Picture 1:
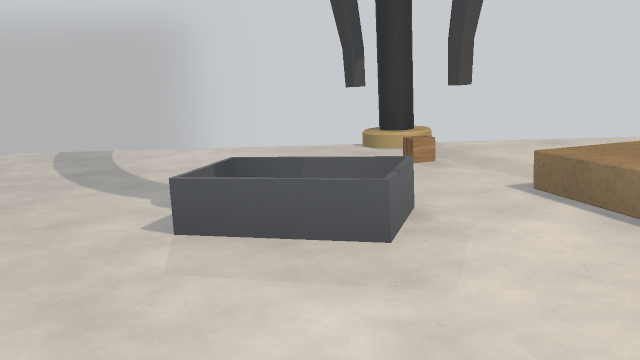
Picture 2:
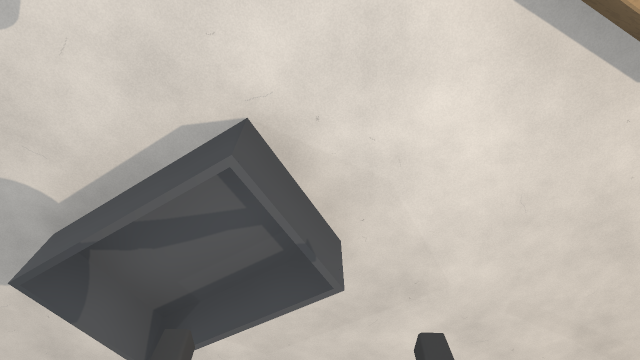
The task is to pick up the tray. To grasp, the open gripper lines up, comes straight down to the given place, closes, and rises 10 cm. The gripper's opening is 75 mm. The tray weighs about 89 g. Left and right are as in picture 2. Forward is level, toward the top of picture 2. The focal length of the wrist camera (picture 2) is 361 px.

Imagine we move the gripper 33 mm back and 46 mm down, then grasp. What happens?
The fingers miss it, and close on air.
